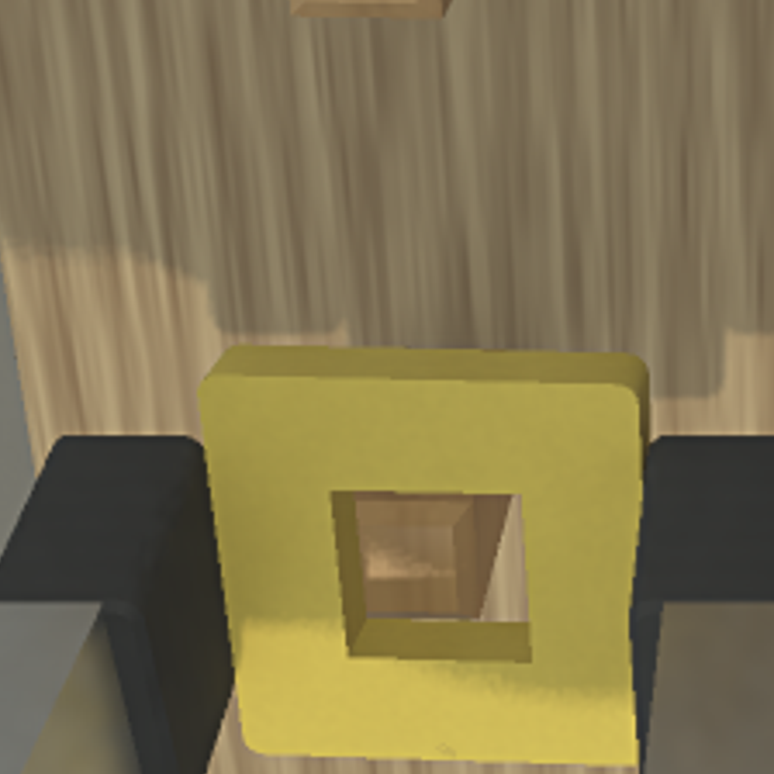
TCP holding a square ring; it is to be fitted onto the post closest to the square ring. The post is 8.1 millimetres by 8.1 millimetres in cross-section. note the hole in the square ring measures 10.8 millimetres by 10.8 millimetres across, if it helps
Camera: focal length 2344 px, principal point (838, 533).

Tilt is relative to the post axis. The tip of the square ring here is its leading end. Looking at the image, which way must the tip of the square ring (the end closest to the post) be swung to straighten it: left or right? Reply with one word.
left
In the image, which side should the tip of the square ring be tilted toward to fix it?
Left
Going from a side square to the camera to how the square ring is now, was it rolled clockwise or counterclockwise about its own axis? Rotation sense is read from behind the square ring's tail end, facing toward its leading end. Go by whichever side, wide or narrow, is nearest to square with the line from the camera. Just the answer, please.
Counterclockwise
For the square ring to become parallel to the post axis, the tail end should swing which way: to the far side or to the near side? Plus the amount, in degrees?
0°
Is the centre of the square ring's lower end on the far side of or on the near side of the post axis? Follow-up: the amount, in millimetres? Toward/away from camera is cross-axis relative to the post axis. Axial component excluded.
4 mm to the near side
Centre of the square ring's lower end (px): (449, 540)
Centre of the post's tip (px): (405, 569)
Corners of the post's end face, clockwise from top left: (352, 525), (452, 527), (458, 612), (360, 611)
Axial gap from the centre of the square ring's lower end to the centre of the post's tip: 1 mm
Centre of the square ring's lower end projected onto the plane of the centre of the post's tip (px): (452, 530)
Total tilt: 4°
